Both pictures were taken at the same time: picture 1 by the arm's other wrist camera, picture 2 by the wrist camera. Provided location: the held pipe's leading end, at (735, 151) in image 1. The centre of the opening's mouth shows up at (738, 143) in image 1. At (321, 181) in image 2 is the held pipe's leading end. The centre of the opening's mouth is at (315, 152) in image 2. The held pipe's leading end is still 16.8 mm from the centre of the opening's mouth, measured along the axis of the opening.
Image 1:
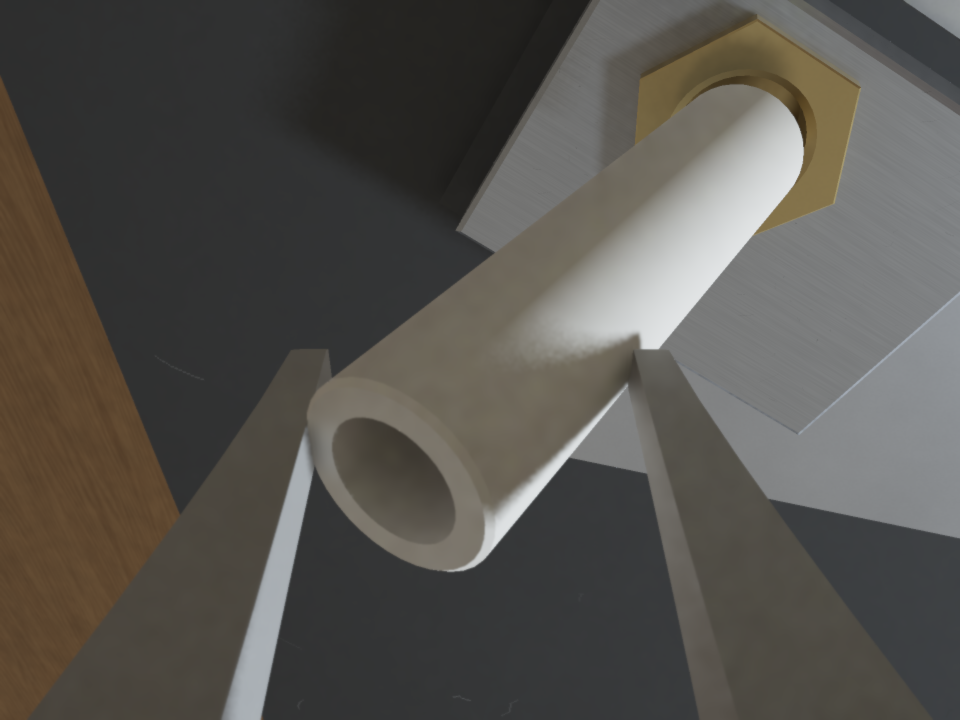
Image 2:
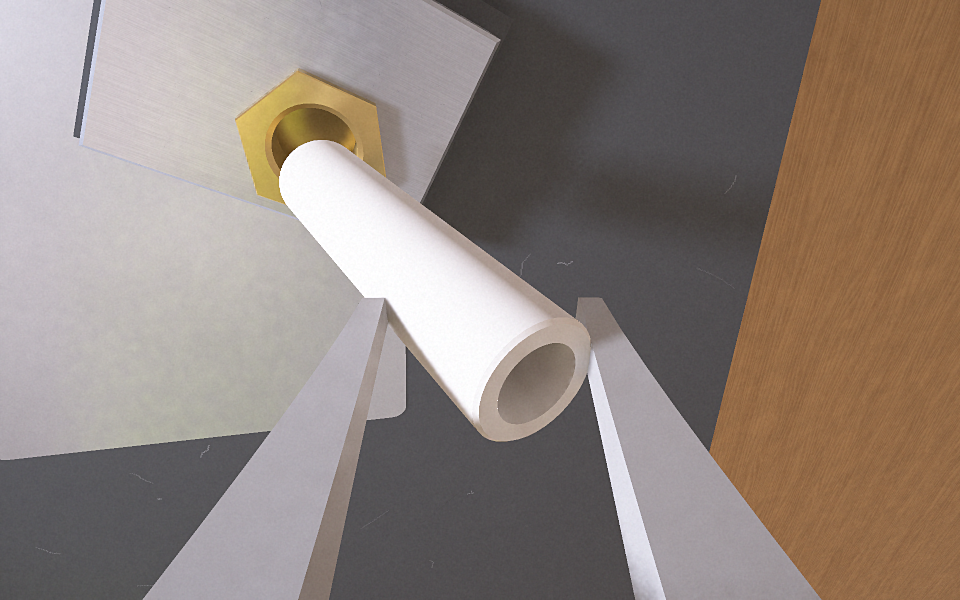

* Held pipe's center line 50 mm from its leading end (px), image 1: (635, 247)
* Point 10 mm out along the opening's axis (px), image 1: (739, 159)
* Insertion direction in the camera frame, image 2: [-0.22, -0.56, 0.80]
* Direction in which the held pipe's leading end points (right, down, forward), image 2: [-0.55, -0.48, 0.69]
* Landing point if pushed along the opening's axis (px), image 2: (322, 163)
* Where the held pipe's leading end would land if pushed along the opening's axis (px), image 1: (734, 123)
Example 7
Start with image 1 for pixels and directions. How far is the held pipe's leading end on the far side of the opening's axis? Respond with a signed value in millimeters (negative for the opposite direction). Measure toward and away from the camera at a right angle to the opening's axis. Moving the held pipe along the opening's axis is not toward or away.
-4.8
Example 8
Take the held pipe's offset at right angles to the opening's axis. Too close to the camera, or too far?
Too close.
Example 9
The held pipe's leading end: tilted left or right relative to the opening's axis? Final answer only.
Right
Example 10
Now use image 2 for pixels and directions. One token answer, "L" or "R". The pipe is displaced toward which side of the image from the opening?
R
